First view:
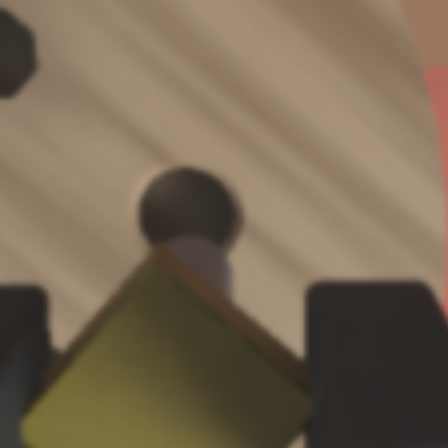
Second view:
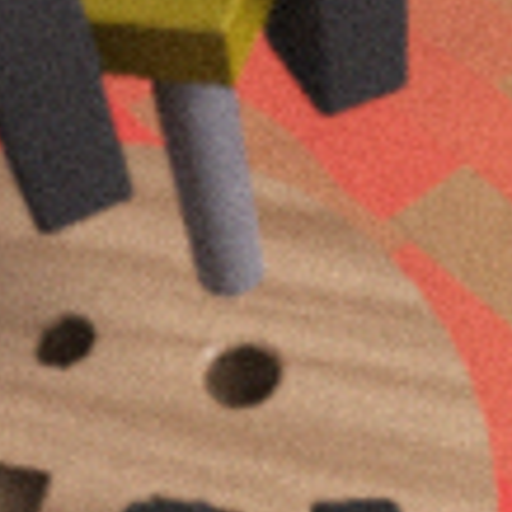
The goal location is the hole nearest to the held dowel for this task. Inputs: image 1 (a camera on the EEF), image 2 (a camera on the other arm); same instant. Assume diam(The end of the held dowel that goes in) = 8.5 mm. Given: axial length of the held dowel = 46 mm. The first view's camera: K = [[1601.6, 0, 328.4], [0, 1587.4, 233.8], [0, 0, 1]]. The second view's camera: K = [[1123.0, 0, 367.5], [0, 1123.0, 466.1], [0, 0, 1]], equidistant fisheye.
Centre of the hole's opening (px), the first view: (186, 216)
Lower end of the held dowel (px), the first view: (190, 278)
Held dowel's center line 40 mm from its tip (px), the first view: (171, 392)
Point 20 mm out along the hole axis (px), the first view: (178, 250)
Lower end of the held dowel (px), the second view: (230, 269)
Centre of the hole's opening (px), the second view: (239, 371)
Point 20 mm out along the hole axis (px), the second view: (220, 288)
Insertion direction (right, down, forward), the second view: [0.02, 0.46, 0.89]
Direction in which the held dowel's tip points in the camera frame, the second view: [0.02, 0.46, 0.89]
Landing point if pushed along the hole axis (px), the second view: (253, 377)
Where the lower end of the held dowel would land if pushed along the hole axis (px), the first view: (197, 232)
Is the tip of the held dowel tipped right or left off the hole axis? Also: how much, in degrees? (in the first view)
0.0°
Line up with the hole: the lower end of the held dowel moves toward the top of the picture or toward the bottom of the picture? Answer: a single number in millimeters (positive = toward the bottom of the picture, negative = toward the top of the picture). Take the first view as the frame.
-1.9
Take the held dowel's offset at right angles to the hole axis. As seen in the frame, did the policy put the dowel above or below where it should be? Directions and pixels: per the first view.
Below
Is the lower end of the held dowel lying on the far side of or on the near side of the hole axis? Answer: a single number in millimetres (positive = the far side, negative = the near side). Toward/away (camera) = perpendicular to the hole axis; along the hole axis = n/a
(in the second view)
-1.5
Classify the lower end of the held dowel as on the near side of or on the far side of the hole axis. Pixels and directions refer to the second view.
Near side
